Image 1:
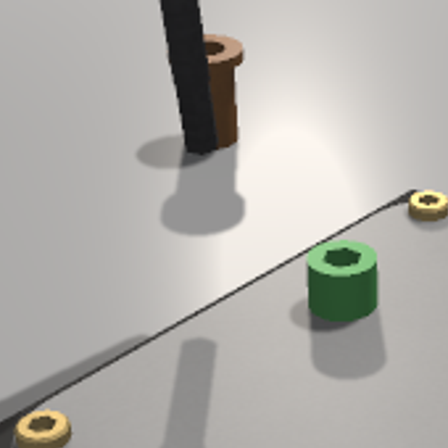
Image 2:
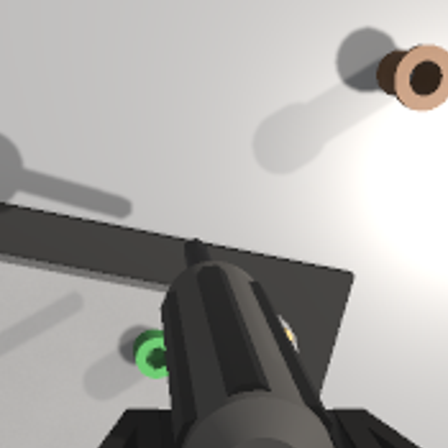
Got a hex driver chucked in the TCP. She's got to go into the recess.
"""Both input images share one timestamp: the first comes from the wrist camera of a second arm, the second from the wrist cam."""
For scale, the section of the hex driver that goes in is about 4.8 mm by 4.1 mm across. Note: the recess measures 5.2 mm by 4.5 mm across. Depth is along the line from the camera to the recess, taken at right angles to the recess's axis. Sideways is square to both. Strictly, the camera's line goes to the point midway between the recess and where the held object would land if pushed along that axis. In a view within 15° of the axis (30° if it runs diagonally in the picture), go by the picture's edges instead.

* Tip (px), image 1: [202, 147]
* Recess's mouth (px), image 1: [341, 257]
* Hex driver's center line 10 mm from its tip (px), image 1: [192, 80]
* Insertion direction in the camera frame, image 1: [-0.01, 0.88, 0.48]
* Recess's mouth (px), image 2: [157, 358]
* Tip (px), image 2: [195, 249]
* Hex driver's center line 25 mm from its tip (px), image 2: [203, 277]
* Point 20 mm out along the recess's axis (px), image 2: [170, 390]
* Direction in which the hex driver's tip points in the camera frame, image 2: [0.00, -0.36, 0.93]
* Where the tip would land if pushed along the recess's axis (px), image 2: [189, 241]
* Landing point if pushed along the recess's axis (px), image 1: [206, 196]

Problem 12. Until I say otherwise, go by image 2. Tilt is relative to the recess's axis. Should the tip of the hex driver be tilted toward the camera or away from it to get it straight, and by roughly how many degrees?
Toward the camera, 3.8°

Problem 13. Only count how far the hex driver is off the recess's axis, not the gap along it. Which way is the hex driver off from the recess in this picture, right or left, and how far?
Right, 17.2 mm

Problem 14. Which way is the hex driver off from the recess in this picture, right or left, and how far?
Right, 17.2 mm

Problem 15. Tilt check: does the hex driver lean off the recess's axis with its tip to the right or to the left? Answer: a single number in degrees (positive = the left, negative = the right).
-4.7

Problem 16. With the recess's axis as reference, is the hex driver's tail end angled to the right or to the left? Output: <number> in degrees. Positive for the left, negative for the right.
4.7

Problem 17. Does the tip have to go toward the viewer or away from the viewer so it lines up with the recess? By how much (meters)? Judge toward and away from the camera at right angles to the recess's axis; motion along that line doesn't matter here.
0.0183 m away

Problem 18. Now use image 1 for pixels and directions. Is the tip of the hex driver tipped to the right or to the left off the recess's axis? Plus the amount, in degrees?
4.1° right
